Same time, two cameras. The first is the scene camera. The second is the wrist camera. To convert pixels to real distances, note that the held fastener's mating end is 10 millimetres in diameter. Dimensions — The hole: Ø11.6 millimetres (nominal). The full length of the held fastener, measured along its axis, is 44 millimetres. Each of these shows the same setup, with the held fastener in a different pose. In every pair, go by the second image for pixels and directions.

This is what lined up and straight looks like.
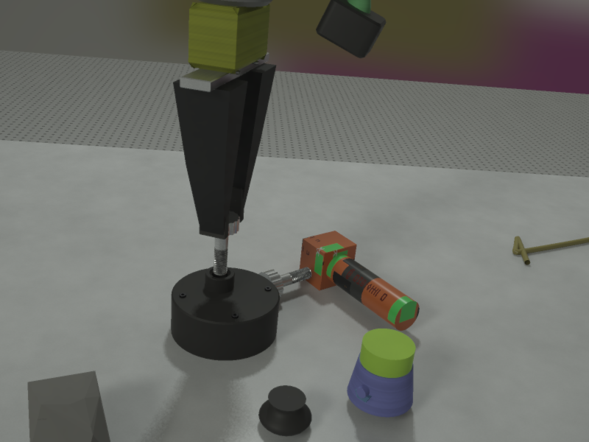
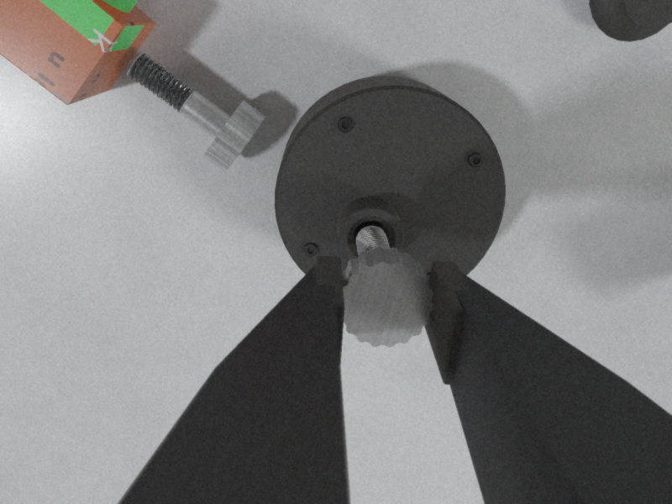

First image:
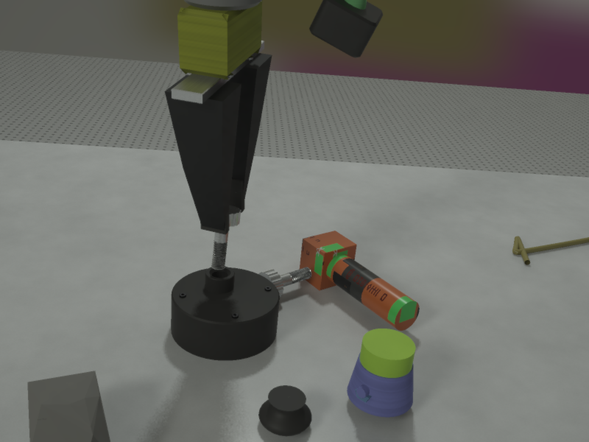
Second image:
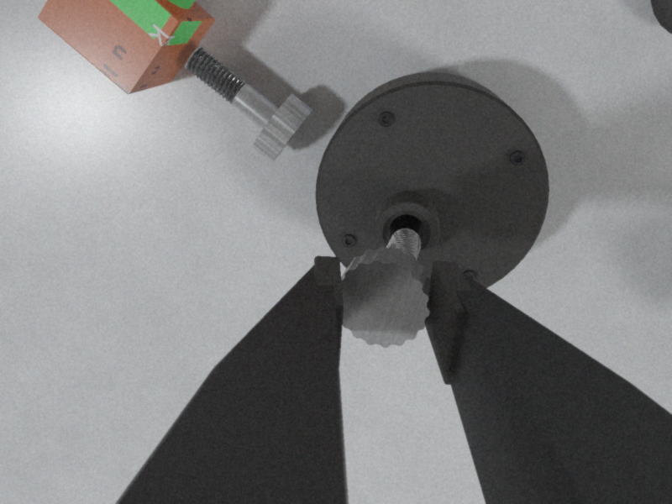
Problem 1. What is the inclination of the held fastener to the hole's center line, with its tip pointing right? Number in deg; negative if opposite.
8

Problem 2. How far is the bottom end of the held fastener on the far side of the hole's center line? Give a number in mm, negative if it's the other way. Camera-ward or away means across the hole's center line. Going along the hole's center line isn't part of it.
1.7

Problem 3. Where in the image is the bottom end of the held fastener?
(406, 242)

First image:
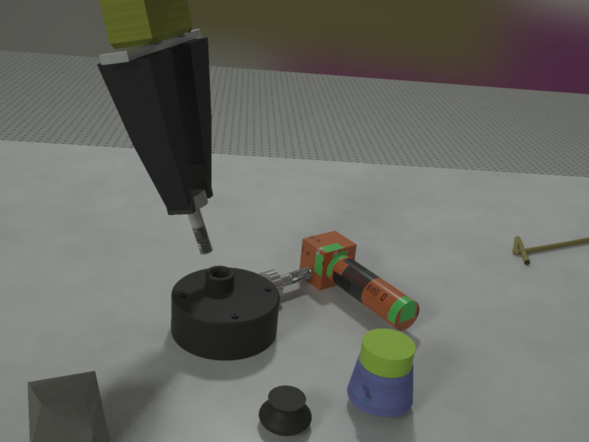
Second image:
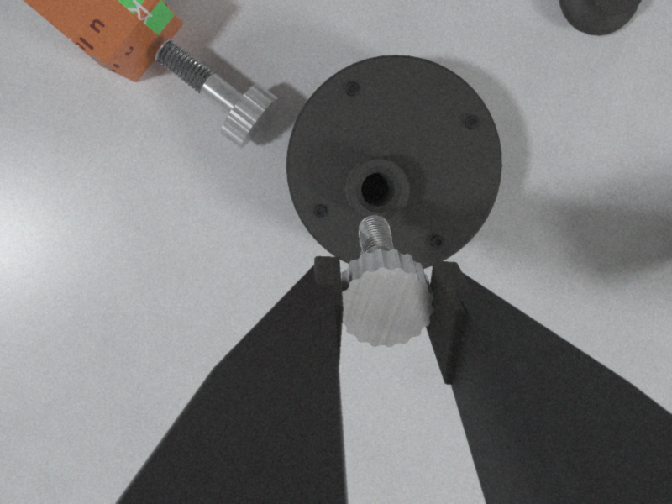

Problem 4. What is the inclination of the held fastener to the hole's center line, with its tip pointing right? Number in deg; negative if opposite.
1

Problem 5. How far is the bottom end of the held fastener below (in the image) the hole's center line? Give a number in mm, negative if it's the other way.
11.7

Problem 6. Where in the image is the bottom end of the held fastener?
(373, 228)

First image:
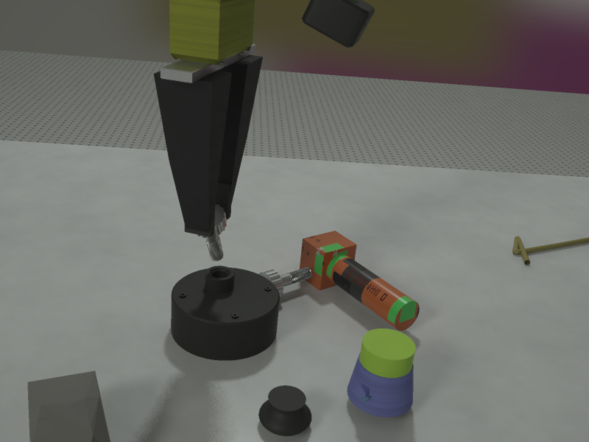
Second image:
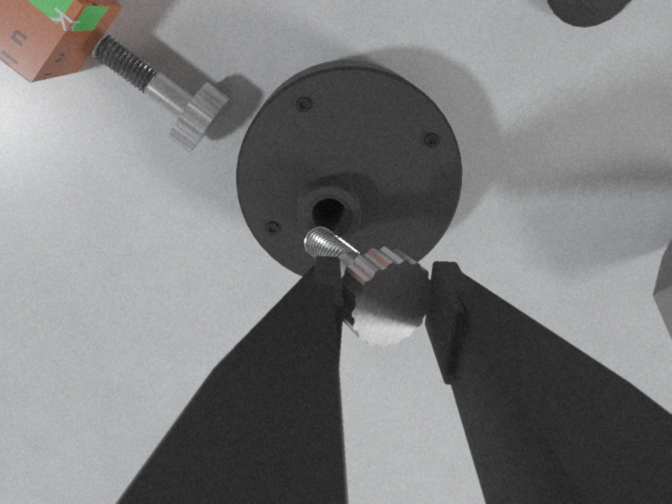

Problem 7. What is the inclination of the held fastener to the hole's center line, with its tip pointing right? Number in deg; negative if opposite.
-26

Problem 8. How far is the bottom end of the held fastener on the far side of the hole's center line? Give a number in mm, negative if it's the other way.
4.1

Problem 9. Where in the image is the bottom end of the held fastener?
(317, 240)
